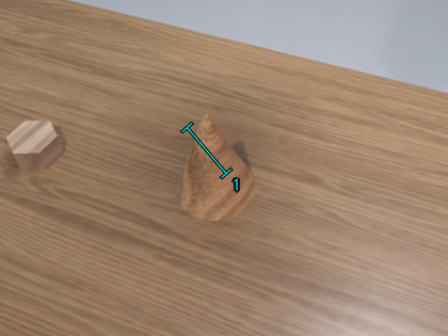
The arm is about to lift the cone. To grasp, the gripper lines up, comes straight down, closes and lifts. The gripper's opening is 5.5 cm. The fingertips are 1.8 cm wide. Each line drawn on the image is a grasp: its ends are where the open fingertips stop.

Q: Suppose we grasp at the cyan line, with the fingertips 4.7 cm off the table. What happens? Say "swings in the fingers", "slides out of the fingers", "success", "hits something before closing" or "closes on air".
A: success
